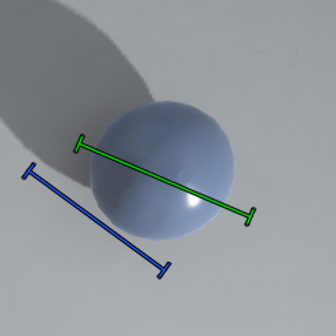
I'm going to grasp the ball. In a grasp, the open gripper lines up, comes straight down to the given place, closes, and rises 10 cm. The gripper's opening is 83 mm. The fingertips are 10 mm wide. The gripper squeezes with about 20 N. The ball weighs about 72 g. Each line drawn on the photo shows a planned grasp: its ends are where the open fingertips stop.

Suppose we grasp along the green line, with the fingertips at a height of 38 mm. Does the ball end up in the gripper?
Yes.
